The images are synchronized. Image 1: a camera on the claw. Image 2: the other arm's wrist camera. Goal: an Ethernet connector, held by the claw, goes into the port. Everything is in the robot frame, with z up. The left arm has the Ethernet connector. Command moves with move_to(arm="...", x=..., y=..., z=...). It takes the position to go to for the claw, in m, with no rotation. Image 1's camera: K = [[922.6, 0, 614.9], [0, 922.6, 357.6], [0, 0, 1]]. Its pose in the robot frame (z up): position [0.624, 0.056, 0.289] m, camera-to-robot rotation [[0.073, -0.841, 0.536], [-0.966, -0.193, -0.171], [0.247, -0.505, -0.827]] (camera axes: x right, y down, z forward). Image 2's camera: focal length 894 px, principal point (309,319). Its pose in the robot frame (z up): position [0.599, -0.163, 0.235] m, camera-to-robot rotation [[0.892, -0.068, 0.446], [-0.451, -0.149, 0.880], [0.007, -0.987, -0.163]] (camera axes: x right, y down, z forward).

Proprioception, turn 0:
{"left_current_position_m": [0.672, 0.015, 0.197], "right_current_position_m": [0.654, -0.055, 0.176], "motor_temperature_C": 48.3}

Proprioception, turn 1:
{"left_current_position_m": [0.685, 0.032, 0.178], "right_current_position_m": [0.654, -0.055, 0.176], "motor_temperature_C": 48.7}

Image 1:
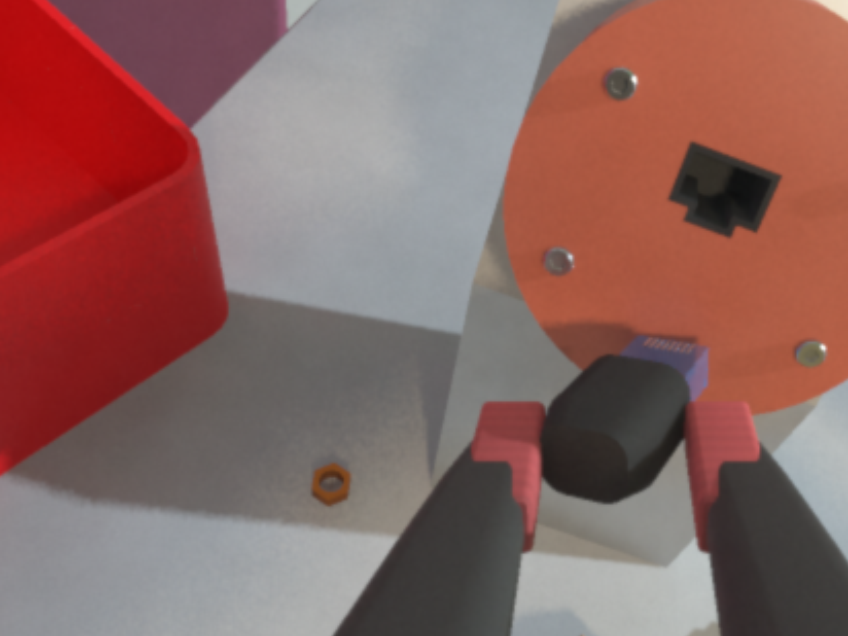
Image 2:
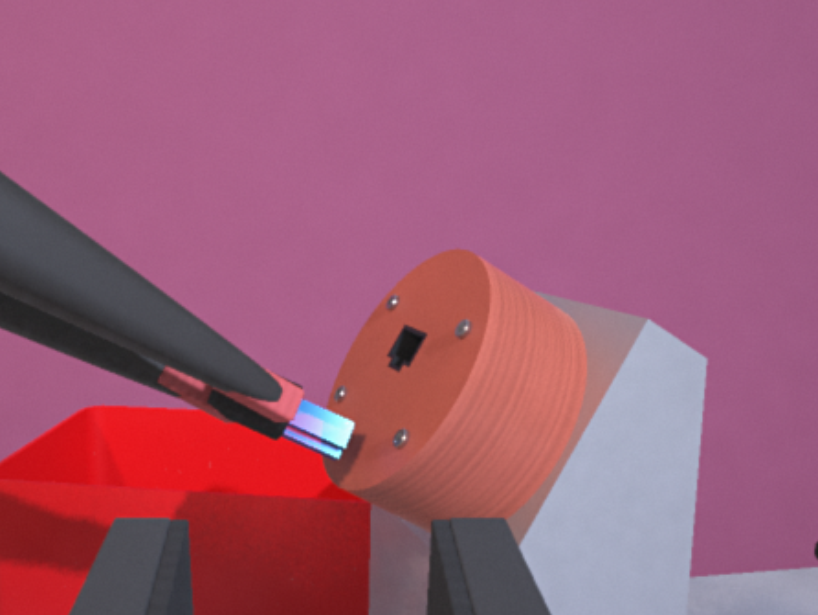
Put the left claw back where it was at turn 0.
move_to(arm="left", x=0.672, y=0.015, z=0.197)
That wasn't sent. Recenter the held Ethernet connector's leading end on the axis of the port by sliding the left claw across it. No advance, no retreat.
move_to(arm="left", x=0.699, y=0.032, z=0.202)
